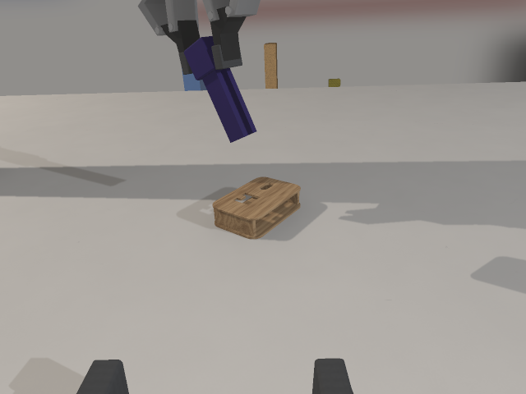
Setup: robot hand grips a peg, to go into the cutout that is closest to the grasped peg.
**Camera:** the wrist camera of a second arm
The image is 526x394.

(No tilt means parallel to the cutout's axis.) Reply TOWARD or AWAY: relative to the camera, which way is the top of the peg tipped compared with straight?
AWAY
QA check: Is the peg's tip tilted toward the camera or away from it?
The tip is tilted 16° toward the camera.
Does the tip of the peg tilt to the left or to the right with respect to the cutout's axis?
right
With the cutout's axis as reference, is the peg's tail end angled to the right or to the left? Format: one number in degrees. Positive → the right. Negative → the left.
-20
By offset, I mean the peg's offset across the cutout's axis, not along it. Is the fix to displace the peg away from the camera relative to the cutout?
No
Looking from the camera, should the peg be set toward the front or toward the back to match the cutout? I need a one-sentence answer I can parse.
It should be set toward the front.
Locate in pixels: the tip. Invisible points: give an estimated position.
[243, 137]
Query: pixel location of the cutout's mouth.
[246, 198]
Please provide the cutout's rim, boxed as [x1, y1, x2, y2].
[233, 192, 259, 204]
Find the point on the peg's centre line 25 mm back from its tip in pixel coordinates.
[229, 104]
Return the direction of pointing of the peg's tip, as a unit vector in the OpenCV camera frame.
[0.40, 0.90, 0.18]
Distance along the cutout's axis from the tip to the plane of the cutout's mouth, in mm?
46.8 mm
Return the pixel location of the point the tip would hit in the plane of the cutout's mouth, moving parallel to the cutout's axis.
[247, 194]
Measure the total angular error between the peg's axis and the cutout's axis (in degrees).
26°
